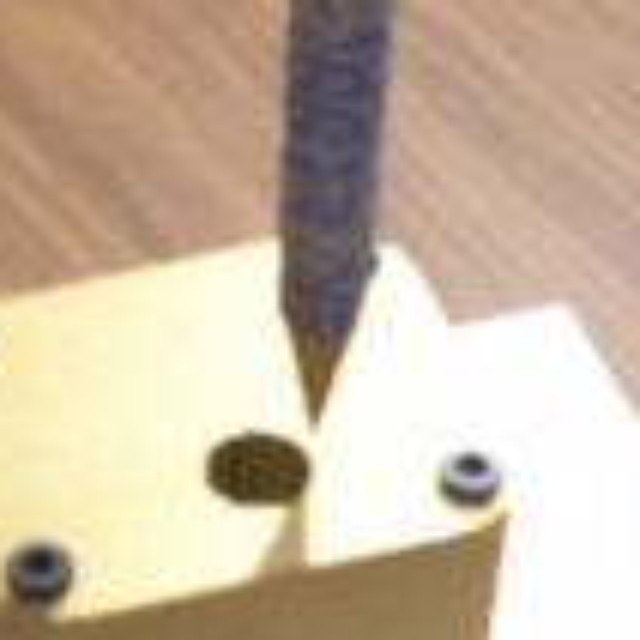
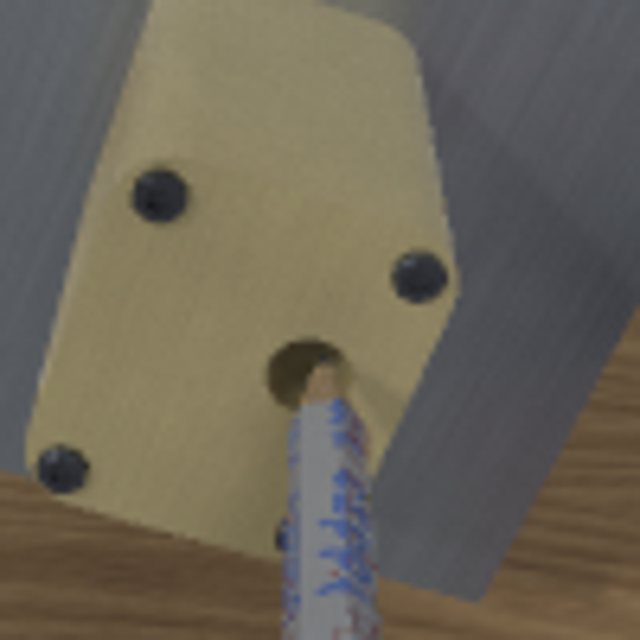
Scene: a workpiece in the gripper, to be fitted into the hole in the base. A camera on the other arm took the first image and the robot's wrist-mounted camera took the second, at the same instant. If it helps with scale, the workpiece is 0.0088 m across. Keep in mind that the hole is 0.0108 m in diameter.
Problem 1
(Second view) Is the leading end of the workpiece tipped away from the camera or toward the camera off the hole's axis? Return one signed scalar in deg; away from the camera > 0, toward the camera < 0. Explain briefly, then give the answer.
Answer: Leading end at (324, 356)
30 mm back along its center line: (329, 513)
If it were straight, that would be at (329, 513)
The difference has a component of 0.0 px away from the camera
At about 7.83 px/mm, that's 0.0 / 7.83 = 0.0 mm
Its back end leans asin(0.0 / 30) = 0° that way
Final answer: 0
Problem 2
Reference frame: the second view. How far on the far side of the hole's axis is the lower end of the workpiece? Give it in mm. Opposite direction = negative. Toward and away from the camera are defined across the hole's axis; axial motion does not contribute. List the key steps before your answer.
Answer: The second view: leading end at (324, 356), hole at (309, 376)
The first view: leading end at (313, 433), hole at (258, 469)
Let g be the gap along the axis, d the offset away from the second view's camera, and s the offset to the right in the second view
s ≈ 1.8 mm
In the second view it looks -2.4 mm out along the axis: 0.55 g + 0.84 d - 0.01 s = -2.4
In the first view it looks 3.5 mm out along the axis: 0.7 g - 0.47 d - 0.53 s = 3.5
Solving: g = 3.1 mm, d = -4.9 mm
Final answer: -4.9
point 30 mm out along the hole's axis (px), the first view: (270, 217)
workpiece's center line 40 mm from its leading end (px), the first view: (337, 75)
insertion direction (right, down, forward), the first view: [0.06, 0.65, 0.76]
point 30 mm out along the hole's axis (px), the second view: (311, 532)
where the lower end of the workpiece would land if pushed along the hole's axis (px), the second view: (323, 342)
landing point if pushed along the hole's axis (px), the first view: (311, 457)
